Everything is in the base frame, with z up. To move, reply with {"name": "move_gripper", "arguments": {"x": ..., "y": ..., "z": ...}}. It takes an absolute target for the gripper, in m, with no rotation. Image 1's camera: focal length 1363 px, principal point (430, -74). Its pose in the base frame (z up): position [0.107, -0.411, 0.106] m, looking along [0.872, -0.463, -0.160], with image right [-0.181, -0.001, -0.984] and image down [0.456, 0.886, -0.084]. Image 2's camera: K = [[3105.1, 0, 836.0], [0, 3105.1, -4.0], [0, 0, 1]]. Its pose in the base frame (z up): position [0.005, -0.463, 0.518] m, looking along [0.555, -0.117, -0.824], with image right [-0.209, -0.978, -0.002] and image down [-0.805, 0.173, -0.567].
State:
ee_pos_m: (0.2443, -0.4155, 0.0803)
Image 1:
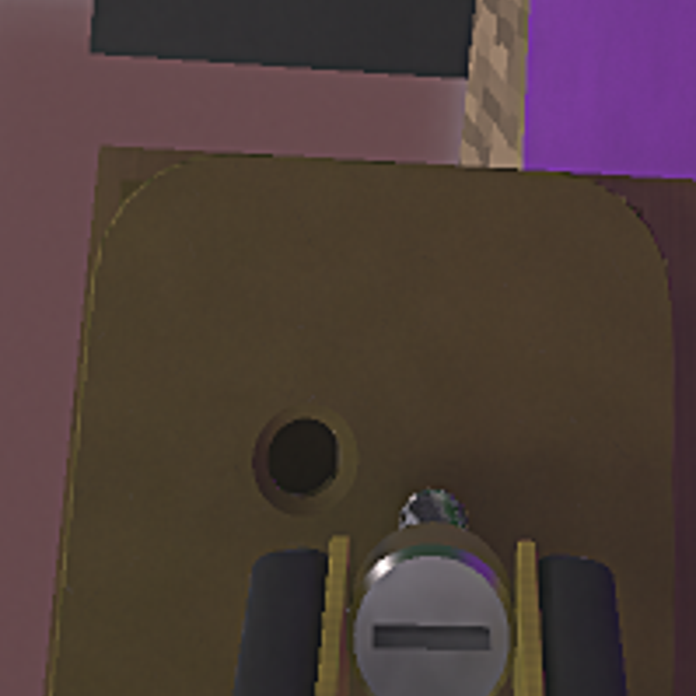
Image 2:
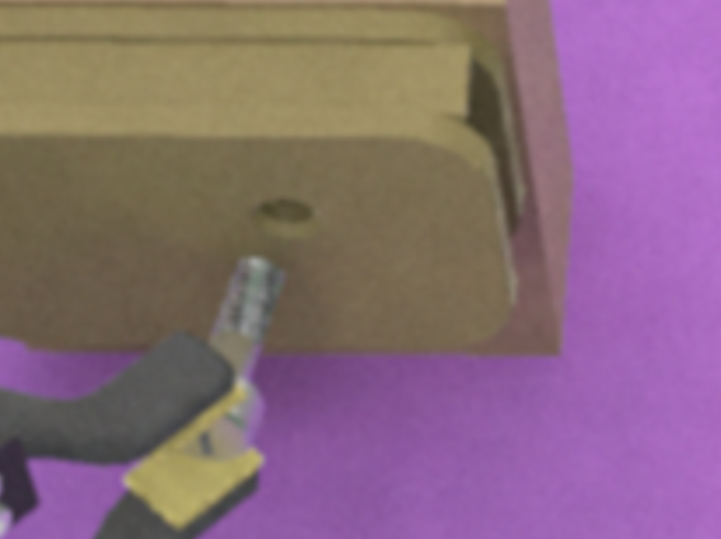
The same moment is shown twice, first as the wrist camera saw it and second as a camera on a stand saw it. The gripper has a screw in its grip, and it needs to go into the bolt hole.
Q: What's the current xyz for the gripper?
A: (0.2443, -0.4155, 0.0803)
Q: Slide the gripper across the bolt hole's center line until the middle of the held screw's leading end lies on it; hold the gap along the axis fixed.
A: {"name": "move_gripper", "arguments": {"x": 0.2429, "y": -0.4217, "z": 0.0949}}
